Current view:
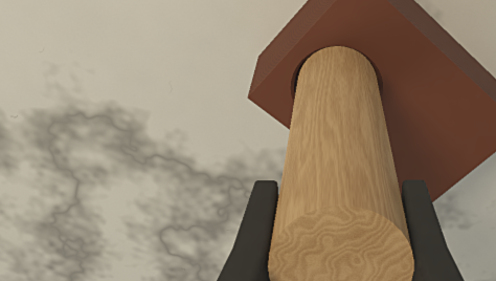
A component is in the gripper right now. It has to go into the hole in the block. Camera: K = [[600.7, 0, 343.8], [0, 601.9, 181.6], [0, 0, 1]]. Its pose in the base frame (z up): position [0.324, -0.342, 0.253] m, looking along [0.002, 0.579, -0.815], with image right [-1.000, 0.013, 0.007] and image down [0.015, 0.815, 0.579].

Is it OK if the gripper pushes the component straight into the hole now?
No. Swing the component's rear end 8 degrees away from the viewer, pivoting on its tip. Move the component 5 mm away from the viewer. Then push it straight in.
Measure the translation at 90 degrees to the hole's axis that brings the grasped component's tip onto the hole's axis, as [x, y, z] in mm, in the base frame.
[0.3, 5.1, 0.0]
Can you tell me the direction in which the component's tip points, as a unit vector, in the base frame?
[0.01, 0.13, -0.99]
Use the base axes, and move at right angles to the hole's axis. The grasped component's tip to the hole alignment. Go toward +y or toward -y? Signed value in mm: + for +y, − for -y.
5
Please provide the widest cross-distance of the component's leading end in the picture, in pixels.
79 px
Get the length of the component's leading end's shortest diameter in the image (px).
76 px
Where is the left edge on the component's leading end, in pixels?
[297, 85]
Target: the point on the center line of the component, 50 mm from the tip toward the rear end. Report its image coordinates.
[338, 138]
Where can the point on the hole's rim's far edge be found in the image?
[336, 127]
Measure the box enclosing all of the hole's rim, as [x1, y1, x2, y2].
[293, 49, 379, 127]
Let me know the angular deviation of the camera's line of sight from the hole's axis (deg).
27 degrees
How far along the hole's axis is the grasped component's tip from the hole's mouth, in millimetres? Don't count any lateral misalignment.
7 mm
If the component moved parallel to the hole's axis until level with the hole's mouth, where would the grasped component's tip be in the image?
[337, 77]
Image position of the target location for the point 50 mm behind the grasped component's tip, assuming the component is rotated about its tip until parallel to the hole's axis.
[337, 158]
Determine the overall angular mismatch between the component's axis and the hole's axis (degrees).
8 degrees
